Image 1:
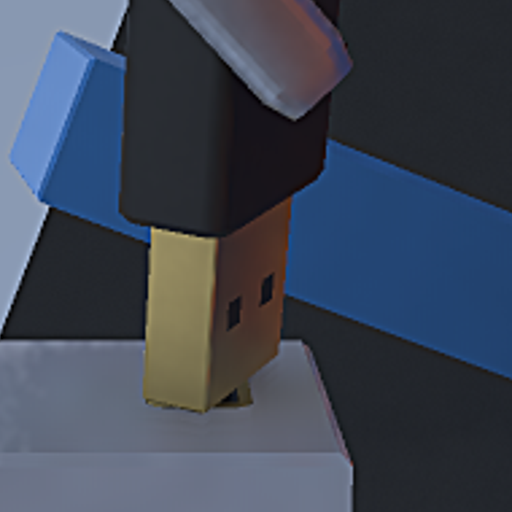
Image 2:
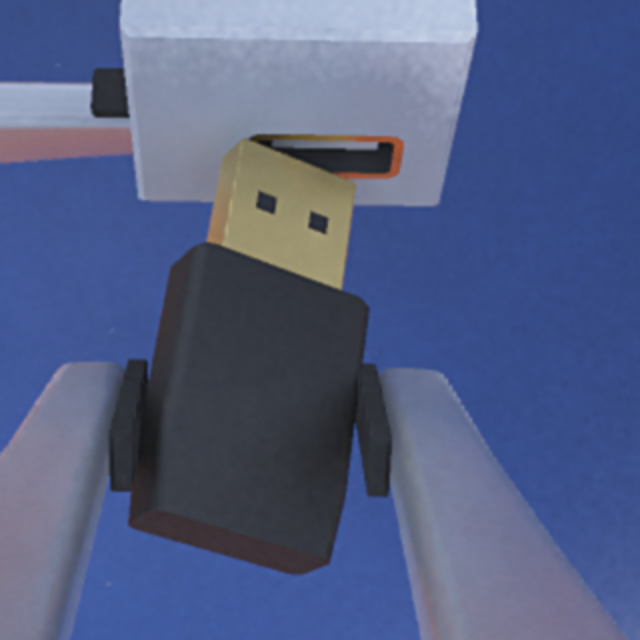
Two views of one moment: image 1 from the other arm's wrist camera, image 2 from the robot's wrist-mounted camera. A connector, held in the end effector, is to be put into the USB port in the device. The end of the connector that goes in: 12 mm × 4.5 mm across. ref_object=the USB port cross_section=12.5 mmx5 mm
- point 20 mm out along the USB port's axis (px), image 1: (200, 69)
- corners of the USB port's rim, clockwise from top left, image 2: (256, 139), (395, 141), (390, 173), (255, 171)
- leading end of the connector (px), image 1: (212, 378)
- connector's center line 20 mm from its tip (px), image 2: (258, 365)
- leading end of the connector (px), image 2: (289, 169)
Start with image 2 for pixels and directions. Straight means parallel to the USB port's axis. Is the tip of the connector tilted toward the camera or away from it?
toward
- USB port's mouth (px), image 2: (324, 156)
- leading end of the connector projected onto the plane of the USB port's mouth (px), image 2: (289, 161)
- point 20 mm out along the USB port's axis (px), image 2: (325, 349)
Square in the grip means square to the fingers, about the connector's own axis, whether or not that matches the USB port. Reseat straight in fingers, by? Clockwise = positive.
-25.9°
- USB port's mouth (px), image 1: (196, 379)
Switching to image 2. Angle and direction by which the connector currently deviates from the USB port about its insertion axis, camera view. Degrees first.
26.1° clockwise
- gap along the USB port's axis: 0.9 mm
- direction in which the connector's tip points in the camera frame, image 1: [-0.05, 0.89, 0.46]
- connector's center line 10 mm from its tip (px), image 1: (222, 228)
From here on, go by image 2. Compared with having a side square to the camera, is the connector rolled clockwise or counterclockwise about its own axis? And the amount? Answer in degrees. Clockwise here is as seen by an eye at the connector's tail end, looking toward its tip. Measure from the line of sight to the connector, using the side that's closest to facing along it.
22.9 deg clockwise
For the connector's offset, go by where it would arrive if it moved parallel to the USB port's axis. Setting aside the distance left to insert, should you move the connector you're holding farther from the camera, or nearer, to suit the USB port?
Nearer
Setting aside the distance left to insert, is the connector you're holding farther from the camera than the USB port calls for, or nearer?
Farther
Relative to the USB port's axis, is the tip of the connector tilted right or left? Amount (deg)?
7.4 deg right
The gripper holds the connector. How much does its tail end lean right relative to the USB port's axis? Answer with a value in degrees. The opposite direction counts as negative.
-7.4
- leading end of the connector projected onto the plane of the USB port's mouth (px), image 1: (212, 391)
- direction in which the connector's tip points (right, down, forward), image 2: [0.15, -0.90, 0.41]
